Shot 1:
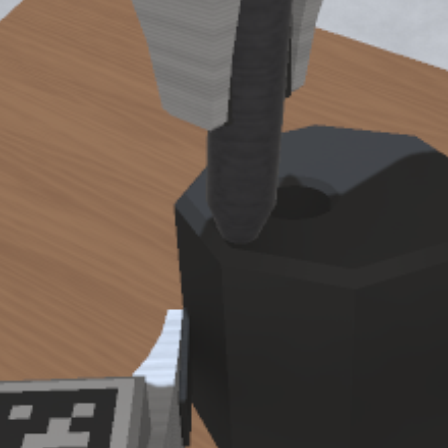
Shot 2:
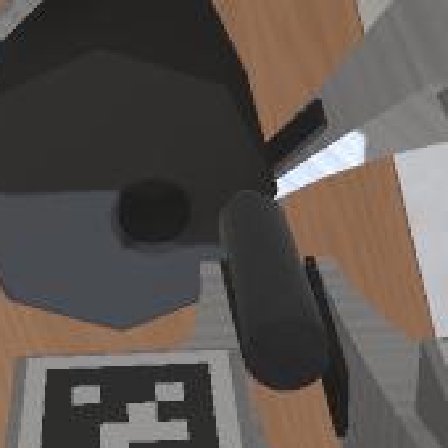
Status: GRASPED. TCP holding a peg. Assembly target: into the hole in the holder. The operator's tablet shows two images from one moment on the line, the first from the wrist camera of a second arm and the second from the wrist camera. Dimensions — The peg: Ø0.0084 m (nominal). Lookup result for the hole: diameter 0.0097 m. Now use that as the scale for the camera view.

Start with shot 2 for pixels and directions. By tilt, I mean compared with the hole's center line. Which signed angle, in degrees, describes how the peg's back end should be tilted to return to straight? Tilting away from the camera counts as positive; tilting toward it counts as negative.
+7°
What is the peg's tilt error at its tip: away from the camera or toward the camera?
The tip is off by 7° away from the camera.
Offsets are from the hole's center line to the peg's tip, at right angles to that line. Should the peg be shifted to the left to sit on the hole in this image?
Yes
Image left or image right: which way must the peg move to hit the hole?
Image left
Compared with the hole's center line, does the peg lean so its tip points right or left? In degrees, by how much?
left, 1 deg
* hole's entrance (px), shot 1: (294, 196)
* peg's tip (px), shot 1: (239, 231)
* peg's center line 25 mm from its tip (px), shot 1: (249, 43)
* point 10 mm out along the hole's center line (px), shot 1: (293, 128)
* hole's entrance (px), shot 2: (154, 217)
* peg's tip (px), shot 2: (247, 206)
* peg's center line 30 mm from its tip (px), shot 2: (281, 331)
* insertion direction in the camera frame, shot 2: [0.01, -0.46, 0.89]
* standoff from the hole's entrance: 1 mm
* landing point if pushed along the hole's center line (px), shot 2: (246, 203)
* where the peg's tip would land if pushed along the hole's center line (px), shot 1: (239, 236)
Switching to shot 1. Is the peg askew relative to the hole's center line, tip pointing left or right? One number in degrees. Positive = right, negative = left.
-5
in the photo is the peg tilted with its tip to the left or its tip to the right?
left
